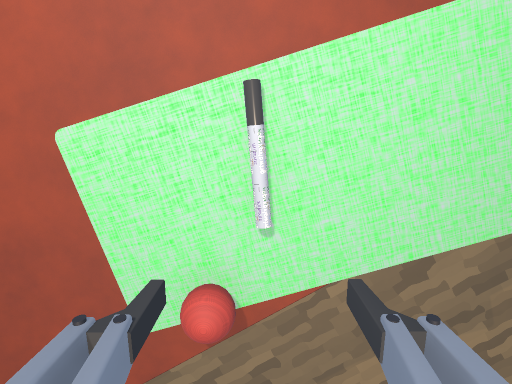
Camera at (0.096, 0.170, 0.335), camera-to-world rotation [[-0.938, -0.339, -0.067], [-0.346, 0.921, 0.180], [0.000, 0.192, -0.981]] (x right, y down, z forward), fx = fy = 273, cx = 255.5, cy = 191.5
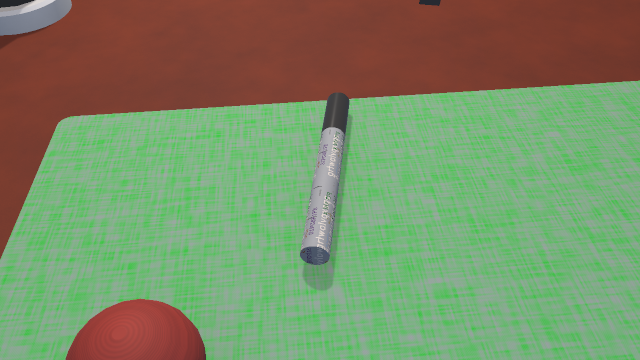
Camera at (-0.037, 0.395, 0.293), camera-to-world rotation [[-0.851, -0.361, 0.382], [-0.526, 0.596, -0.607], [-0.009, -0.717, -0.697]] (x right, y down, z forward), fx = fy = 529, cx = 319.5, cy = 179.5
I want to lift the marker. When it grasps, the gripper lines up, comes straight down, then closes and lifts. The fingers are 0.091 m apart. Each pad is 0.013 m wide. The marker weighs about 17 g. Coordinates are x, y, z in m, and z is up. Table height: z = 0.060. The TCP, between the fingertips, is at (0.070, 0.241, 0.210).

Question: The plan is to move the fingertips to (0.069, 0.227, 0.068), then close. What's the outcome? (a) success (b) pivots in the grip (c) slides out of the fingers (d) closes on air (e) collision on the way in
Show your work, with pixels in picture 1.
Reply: Open fingertips: (216, 202) and (307, 202)
Their height above the table: 0.008 m
Way in: clear.
The fingers overlap it by 0.008 m from their tips.
Width at the pads: 0.016 m
Once gripped, the pads press on it about 5° from head-on.
Weight: about 17 g
Center of mass: (258, 156), 0.046 m horizontally from the middle of where it's gripped
The pads can hold that.
Answer: a

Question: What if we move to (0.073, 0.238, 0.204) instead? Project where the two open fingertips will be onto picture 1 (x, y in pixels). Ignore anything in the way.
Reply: (164, 279) and (339, 278)

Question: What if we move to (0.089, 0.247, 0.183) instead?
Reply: (147, 265) and (299, 265)

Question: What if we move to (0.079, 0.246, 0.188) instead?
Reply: (160, 274) and (316, 273)

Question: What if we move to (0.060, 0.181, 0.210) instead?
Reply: (223, 189) and (419, 188)

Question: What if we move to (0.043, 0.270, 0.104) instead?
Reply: (223, 264) and (323, 264)

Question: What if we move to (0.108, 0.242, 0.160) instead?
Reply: (134, 234) and (270, 234)
